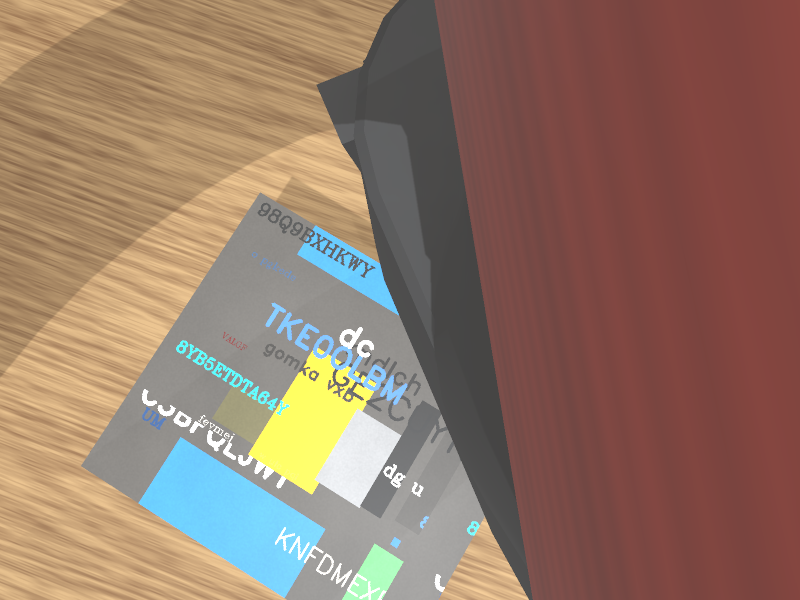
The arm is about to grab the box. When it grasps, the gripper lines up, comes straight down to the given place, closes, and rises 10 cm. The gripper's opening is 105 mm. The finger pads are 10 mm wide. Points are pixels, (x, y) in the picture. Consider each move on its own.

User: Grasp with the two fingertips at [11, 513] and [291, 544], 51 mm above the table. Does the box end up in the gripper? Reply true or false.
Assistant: false

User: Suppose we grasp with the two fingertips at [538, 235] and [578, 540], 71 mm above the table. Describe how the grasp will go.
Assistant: It slips out as the fingers close.
